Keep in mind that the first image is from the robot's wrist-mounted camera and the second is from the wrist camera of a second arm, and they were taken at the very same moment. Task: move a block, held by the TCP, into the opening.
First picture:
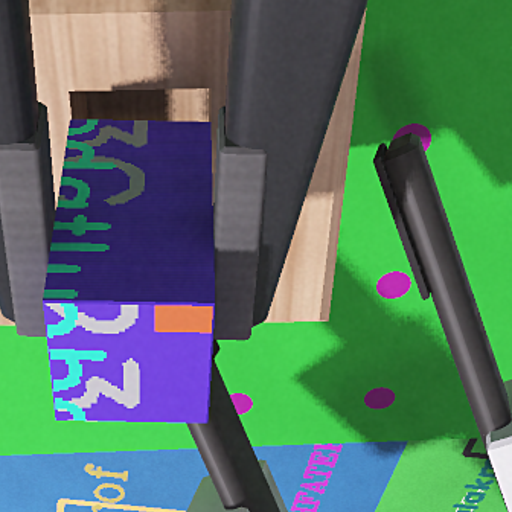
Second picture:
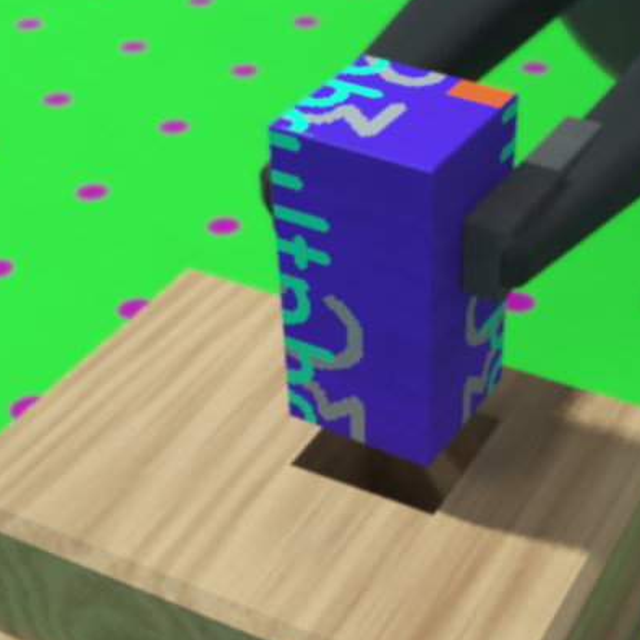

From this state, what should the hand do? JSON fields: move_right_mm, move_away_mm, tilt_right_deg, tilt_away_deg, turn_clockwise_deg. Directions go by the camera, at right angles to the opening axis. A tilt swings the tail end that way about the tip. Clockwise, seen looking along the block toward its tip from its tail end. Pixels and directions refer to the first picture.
{"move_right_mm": 0.0, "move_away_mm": 0.0, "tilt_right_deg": 0, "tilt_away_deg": 0, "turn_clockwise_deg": -2}
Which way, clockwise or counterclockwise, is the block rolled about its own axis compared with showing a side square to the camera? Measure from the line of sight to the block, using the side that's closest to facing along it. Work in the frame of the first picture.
counterclockwise
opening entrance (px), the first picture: [142, 153]
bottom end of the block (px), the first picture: [141, 181]
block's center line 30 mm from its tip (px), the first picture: [132, 322]
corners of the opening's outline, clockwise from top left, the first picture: [68, 91], [210, 88], [210, 210], [81, 212]
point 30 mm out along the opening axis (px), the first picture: [135, 285]
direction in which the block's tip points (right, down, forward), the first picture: [0.02, -0.76, 0.65]
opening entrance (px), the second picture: [397, 441]
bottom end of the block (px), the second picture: [397, 397]
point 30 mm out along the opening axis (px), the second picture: [396, 233]
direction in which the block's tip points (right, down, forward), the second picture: [-0.01, 0.76, 0.65]
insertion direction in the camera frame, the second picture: [-0.01, 0.76, 0.65]
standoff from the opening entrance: 7.0 mm
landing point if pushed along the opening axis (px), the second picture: [397, 441]
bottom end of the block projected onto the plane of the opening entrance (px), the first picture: [142, 153]
